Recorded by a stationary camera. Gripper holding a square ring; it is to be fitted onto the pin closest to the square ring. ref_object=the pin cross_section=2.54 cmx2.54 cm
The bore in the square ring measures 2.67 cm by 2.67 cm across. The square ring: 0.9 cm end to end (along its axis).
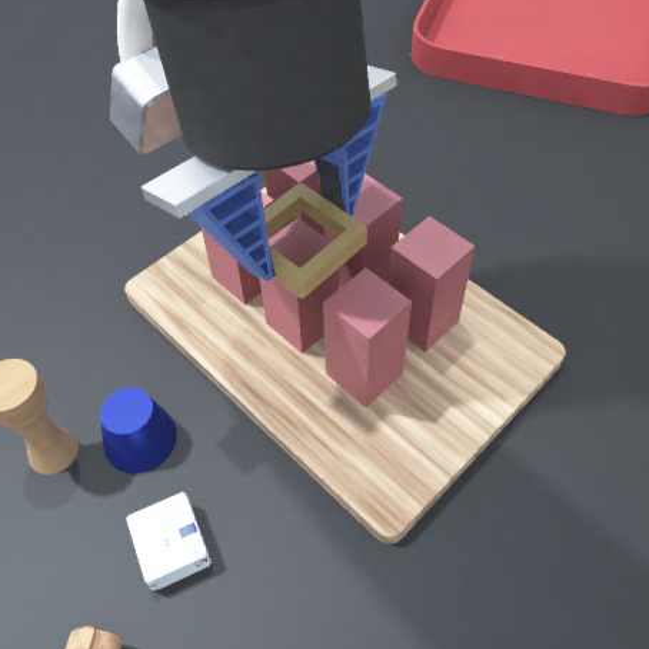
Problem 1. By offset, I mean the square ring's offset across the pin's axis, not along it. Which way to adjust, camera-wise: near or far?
Far.
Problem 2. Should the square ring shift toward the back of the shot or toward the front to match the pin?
Toward the back
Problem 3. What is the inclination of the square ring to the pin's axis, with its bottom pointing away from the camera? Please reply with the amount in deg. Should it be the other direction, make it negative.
1.7
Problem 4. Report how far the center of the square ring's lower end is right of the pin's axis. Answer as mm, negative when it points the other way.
2.1
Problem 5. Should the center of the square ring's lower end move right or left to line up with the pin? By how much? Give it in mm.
left, 2.1 mm
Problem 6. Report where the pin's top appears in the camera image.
(297, 248)
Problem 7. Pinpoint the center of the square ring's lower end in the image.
(301, 245)
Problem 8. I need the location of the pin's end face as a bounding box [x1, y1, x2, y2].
[255, 217, 338, 281]
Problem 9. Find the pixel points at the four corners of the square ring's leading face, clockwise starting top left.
(235, 248), (301, 196), (368, 242), (301, 300)
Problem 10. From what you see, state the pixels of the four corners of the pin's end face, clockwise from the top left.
(255, 248), (297, 217), (338, 247), (295, 281)
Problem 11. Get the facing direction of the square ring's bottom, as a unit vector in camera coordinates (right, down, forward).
[0.04, 0.60, 0.80]
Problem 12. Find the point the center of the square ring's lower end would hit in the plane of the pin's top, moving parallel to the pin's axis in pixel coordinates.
(302, 259)
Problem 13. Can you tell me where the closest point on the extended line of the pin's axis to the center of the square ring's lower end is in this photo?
(295, 234)
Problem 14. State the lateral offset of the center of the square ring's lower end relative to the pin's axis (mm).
6.8 mm
